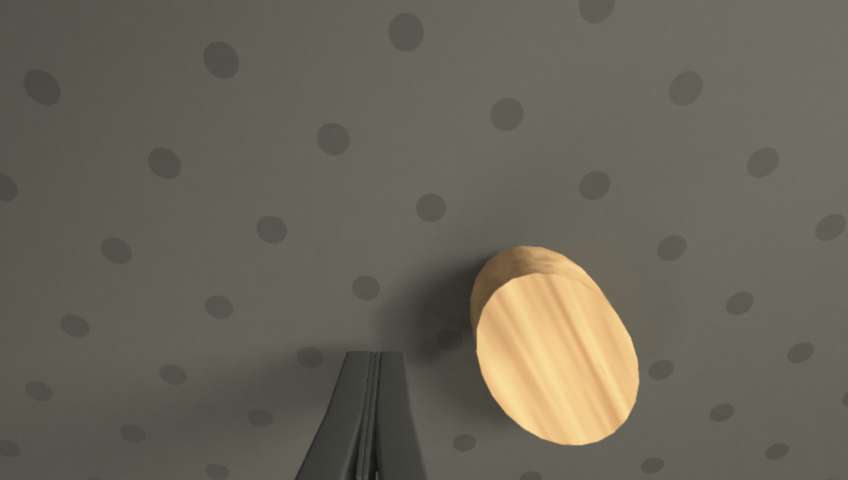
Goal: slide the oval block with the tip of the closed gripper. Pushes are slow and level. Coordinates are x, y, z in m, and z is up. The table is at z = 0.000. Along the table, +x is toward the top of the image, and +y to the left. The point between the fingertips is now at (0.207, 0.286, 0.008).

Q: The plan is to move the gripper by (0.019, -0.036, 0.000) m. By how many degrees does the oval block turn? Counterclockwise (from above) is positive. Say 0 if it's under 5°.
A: -29

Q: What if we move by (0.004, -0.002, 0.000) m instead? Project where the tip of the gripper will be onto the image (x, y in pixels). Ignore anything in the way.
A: (383, 366)

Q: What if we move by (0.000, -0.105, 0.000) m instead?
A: (756, 373)

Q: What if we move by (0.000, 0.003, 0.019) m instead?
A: (359, 433)

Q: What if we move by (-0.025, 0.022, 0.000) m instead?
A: (303, 448)
